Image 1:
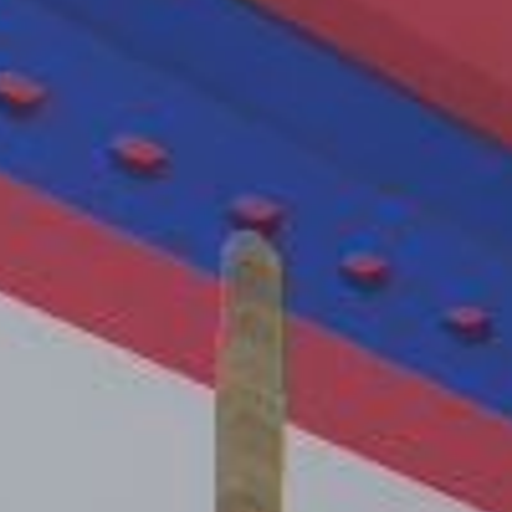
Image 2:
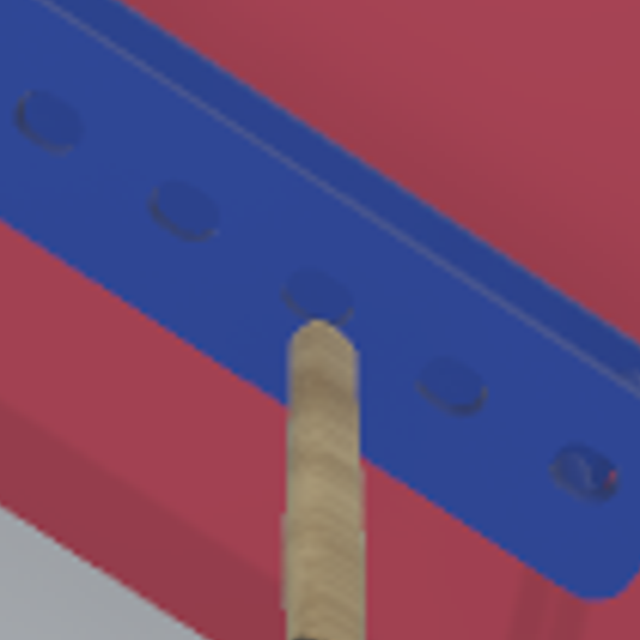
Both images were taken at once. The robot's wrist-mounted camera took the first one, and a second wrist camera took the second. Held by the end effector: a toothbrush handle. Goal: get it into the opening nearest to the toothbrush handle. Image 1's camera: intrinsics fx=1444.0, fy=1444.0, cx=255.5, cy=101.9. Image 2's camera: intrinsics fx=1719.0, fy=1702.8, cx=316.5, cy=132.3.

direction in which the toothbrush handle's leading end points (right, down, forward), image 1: [0.00, -0.34, 0.94]
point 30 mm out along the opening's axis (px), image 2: [303, 364]
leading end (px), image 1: [250, 243]
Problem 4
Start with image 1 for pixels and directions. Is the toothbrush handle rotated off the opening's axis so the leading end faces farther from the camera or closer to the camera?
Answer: farther
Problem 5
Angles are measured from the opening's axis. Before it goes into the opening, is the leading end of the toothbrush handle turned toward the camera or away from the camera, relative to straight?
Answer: away
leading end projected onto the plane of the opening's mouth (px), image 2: [326, 317]
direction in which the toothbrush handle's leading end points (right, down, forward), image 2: [0.00, -0.34, 0.94]
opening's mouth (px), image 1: [254, 218]
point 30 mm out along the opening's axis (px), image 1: [267, 354]
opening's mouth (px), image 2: [318, 299]
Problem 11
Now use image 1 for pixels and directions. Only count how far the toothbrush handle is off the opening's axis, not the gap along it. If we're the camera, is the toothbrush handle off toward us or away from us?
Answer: toward us
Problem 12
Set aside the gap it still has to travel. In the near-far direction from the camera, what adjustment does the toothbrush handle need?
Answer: Move it farther from the camera.
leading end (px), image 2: [323, 336]
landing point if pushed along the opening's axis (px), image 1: [247, 205]
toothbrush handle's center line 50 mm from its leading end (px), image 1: [249, 440]
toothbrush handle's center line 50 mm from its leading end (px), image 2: [324, 576]
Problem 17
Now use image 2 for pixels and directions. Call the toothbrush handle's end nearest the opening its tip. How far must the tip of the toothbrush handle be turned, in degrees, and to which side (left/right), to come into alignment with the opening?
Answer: 3 degrees, right
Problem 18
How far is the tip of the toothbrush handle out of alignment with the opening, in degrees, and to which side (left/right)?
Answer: 3 degrees, left
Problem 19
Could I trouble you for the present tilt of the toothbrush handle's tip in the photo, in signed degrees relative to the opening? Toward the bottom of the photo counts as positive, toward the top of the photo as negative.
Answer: -12°
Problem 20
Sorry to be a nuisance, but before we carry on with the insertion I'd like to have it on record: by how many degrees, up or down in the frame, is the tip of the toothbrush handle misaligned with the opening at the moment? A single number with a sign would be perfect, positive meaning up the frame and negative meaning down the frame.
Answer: +12°
